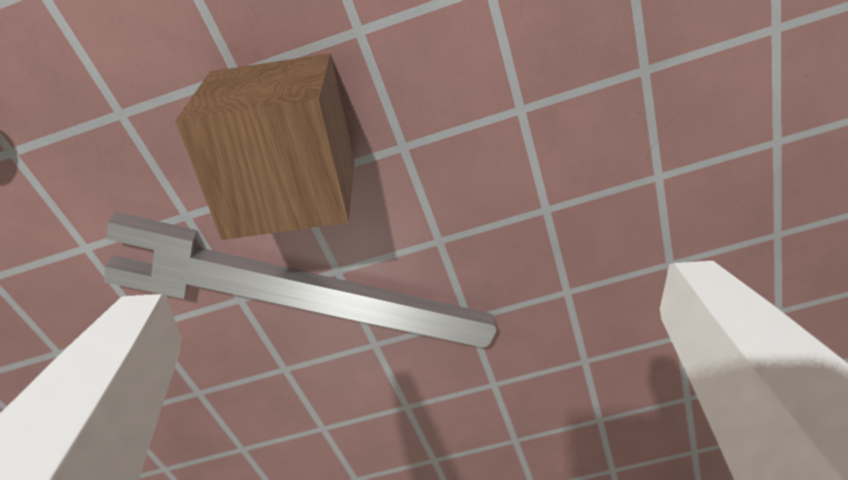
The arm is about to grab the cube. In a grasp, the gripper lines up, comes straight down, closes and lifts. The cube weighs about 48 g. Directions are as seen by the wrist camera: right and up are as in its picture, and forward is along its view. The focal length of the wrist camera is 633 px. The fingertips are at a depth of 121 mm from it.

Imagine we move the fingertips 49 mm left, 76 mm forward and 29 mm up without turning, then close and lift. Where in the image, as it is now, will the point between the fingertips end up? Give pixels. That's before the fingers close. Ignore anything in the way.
(264, 184)

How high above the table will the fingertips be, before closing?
46 mm

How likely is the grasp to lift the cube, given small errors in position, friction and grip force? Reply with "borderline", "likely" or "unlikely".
unlikely

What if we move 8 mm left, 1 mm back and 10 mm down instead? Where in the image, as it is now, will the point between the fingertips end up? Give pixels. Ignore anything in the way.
(378, 354)

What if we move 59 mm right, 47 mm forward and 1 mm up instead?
(643, 280)

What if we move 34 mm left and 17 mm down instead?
(243, 388)

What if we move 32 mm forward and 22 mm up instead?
(421, 198)

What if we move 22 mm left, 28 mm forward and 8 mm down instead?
(326, 325)

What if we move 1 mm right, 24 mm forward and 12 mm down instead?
(426, 343)

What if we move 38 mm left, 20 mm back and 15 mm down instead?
(183, 409)
